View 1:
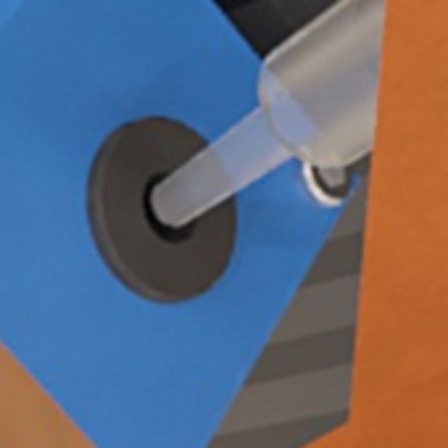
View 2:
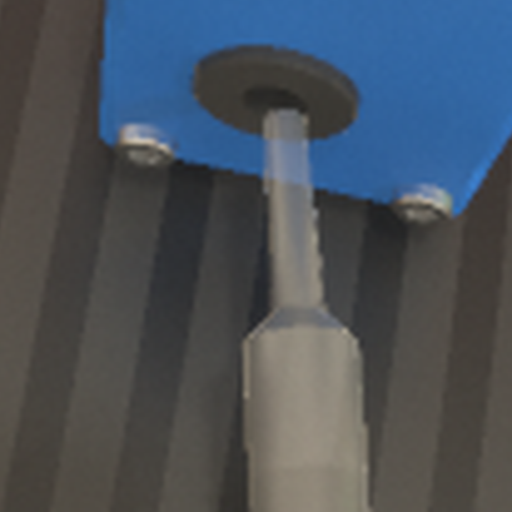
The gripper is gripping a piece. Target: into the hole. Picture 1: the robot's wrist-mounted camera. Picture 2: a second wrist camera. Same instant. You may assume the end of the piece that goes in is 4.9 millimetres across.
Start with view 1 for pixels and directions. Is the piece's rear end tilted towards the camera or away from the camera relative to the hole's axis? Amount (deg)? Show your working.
Tip at (171, 203)
20 mm back along its center line: (295, 117)
If it were straight, that would be at (331, 156)
The difference has a component of 19.5 px towards the camera
At about 8.72 px/mm, that's 19.5 / 8.72 = 2.2 mm
Its rear end leans asin(2.2 / 20) = 6° that way, so its tip points away from the camera
Final answer: towards, 6°

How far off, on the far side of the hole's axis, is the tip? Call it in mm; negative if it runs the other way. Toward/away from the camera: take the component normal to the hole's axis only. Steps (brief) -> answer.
View 1: tip at (171, 203), hole at (171, 206)
View 2: tip at (284, 118), hole at (273, 103)
Let g be the gap along the axis, d the offset away from view 1's camera, and s the offset downward in view 1
s ≈ -0.2 mm
In view 1 it looks 0.1 mm out along the axis: 0.66 g + 0.75 d = 0.1
In view 2 it looks 1.2 mm out along the axis: 0.88 g + 0.39 d - 0.27 s = 1.2
Solving: g = 2.0 mm, d = -1.7 mm
Final answer: -1.7

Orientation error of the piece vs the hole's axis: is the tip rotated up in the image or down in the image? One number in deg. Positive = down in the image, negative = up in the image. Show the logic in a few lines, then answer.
Tip at (171, 203)
20 mm back along its center line: (295, 117)
If it were straight, that would be at (331, 156)
The difference has a component of 47.0 px up in the image
At about 12.72 px/mm, that's 47.0 / 12.72 = 3.7 mm
Its rear end leans asin(3.7 / 20) = 11° that way, so its tip points down in the image
Final answer: 11

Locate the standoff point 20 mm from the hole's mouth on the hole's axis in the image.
(328, 159)

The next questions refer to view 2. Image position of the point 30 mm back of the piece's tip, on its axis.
(304, 418)

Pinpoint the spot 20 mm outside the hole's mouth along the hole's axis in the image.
(241, 290)

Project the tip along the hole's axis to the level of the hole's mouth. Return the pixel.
(287, 99)

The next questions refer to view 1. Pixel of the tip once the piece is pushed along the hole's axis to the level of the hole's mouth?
(155, 208)

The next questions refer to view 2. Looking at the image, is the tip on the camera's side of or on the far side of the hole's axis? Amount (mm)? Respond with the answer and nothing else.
camera's side, 1.3 mm

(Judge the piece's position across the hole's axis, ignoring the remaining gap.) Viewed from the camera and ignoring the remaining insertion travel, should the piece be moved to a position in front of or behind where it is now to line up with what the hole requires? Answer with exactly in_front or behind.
behind
